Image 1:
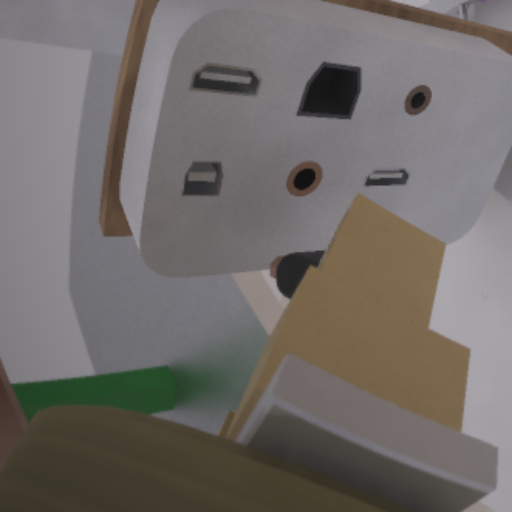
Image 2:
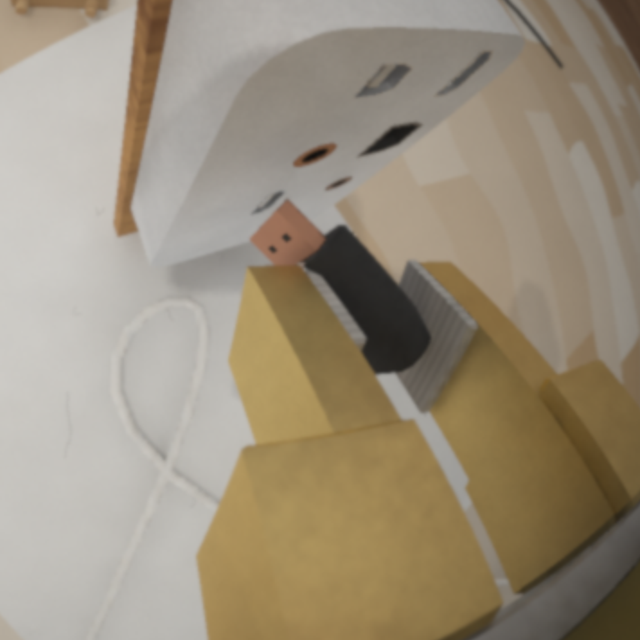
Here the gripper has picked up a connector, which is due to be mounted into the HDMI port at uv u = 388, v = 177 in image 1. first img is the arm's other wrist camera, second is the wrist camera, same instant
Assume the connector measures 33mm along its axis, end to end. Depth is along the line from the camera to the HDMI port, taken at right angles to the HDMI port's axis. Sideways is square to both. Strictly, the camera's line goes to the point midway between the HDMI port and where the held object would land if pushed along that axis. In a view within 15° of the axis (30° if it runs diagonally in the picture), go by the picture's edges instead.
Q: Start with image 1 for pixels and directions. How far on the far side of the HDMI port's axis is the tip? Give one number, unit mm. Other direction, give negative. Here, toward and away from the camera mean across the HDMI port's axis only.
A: -11.1

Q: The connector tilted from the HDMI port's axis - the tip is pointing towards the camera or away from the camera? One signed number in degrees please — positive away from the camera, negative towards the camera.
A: 20

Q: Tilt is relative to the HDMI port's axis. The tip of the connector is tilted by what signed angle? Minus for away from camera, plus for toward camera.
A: -20°

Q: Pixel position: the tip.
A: [295, 263]

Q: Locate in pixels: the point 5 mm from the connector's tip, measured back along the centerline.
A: [306, 268]

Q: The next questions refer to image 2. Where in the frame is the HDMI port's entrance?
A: [268, 202]

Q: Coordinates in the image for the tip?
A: [269, 217]

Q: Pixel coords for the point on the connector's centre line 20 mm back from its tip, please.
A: [349, 301]

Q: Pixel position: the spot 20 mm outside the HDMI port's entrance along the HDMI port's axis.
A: [297, 279]

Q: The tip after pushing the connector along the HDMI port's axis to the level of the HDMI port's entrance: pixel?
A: [247, 165]

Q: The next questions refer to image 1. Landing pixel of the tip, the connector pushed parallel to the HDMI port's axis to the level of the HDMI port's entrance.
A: [276, 237]

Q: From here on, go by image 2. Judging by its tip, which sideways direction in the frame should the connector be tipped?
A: Right

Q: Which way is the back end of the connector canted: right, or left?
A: It's canted right.
